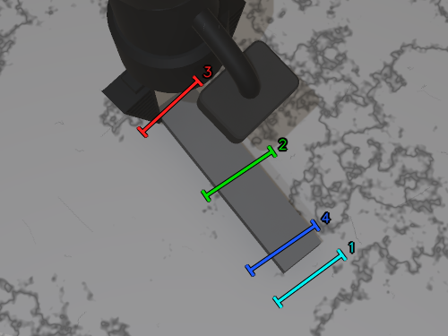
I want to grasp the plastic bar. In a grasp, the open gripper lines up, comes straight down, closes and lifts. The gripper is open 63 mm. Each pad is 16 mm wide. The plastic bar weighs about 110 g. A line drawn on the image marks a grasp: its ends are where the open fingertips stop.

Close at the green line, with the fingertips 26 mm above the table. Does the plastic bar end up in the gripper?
No.
